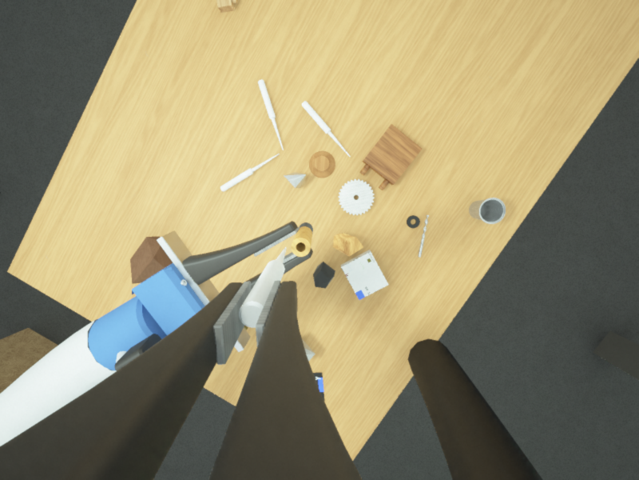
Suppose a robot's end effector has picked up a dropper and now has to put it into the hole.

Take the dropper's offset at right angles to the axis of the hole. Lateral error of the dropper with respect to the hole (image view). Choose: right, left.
Left
